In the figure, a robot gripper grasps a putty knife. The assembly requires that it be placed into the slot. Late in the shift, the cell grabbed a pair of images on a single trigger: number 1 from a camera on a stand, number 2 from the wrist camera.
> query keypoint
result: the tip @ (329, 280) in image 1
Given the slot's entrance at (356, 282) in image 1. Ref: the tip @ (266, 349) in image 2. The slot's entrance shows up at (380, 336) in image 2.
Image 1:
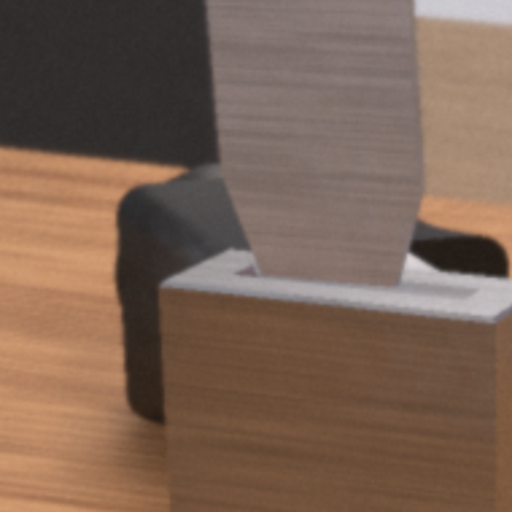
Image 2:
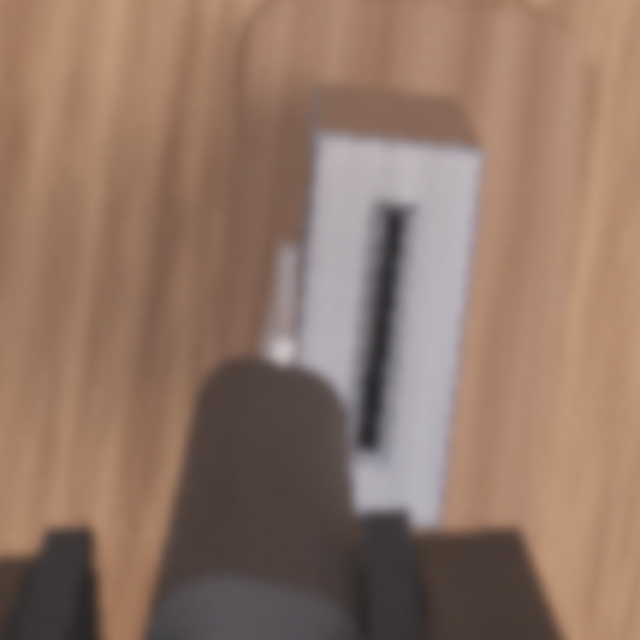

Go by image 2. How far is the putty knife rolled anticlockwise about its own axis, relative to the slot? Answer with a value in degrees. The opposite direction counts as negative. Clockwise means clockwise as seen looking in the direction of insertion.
-6

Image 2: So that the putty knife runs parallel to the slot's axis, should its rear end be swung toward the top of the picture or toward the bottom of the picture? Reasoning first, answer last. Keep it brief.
Tip at (266, 349)
50 mm back along its center line: (256, 462)
If it were straight, that would be at (257, 501)
The difference has a component of 39.2 px toward the top of the picture
At about 16.1 px/mm, that's 39.2 / 16.1 = 2.4 mm
Its rear end leans asin(2.4 / 50) = 3° that way, so its tip points toward the bottom of the picture
Answer: Down

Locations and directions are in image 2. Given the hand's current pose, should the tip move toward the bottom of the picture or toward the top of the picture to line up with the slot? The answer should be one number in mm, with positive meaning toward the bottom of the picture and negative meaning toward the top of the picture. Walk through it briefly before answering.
Tip at (266, 349), slot at (380, 336)
Gap along the axis ≈ 2.3 mm
Pushed straight in, it lands at (266, 344)
Its miss has a component of 7.8 px toward the bottom of the picture
Scale that way ≈ 12.8 px/mm
Offset = 7.8 / 12.8 = 0.6 mm
Answer: -0.6
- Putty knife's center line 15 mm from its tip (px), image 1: (315, 91)
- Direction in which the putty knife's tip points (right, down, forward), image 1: [0.01, 0.92, 0.39]
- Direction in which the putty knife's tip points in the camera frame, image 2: [-0.02, -0.26, 0.97]
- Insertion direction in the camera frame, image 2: [-0.02, -0.31, 0.95]
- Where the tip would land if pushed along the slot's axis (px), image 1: (330, 308)

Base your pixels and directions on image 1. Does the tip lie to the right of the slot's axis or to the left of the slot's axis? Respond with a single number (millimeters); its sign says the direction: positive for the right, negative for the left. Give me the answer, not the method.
-2.2

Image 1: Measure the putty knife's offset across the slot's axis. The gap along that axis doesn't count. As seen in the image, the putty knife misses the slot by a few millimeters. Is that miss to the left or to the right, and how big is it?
To the left, 2.2 mm
